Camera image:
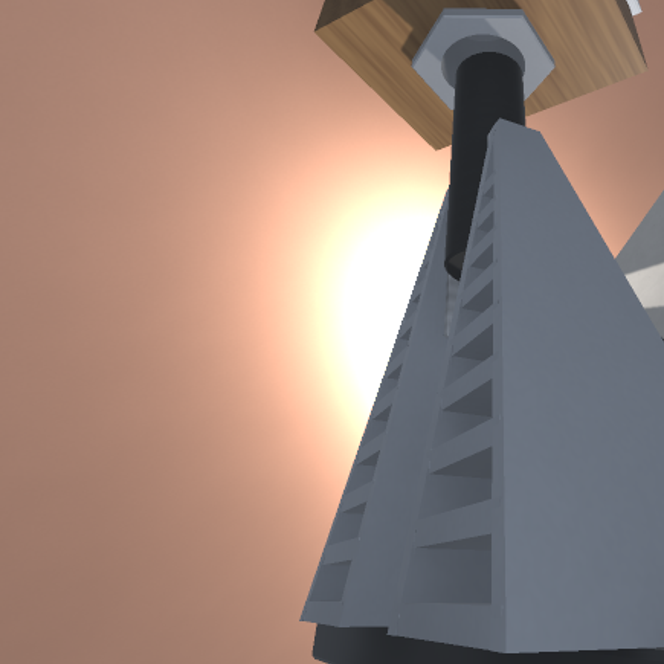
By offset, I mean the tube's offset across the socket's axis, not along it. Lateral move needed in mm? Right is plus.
-1.4 mm

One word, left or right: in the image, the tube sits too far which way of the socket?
right

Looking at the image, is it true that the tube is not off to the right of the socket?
No
